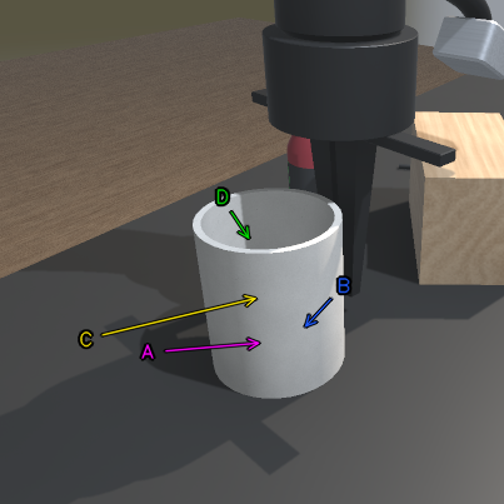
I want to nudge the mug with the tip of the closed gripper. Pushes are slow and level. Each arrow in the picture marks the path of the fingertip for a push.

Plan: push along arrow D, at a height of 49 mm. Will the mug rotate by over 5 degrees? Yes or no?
No
